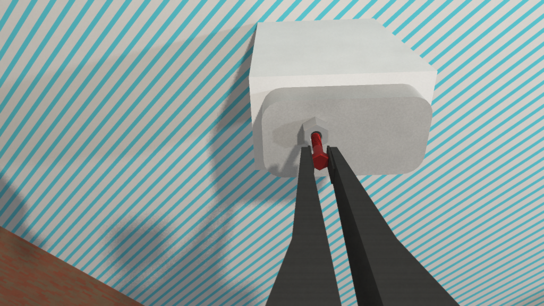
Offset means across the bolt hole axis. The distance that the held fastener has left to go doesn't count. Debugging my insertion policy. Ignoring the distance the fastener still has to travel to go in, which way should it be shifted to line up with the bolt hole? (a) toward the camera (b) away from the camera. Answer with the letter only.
b
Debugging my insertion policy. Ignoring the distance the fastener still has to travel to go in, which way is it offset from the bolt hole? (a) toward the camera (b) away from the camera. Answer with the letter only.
a
